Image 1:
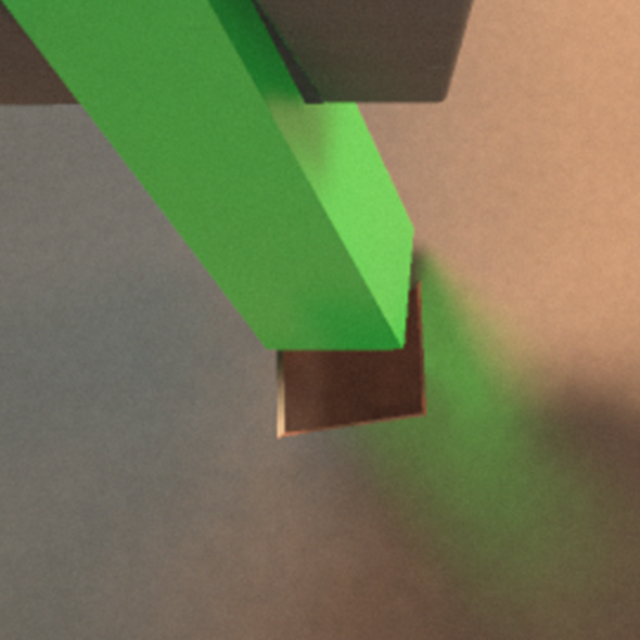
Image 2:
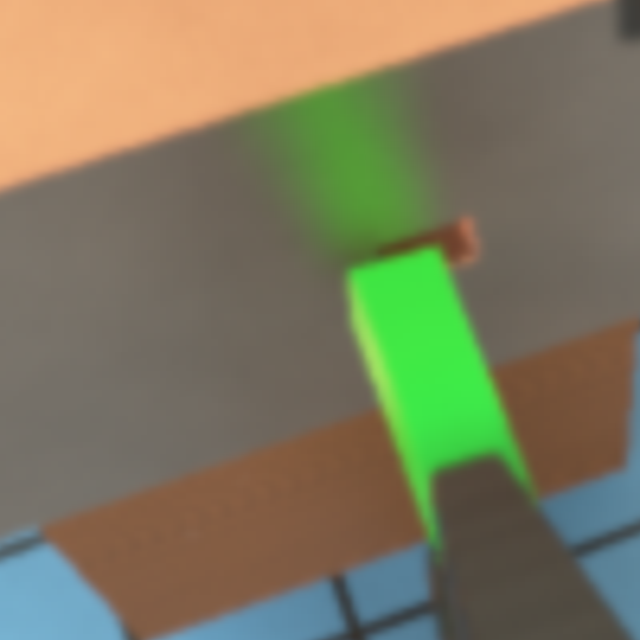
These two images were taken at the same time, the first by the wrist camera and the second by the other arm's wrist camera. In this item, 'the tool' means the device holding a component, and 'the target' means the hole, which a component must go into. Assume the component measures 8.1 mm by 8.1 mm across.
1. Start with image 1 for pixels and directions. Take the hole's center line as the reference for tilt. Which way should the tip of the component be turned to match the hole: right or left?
Right
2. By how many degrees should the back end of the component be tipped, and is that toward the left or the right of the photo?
4°, toward the left.
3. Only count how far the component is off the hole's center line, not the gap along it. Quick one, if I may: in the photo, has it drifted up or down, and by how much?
Up, 3.9 mm
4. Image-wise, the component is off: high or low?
High
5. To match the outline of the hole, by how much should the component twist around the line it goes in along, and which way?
Anticlockwise, 7°.
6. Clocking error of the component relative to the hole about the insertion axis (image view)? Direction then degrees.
CW 7 deg
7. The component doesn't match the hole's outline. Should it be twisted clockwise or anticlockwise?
anticlockwise
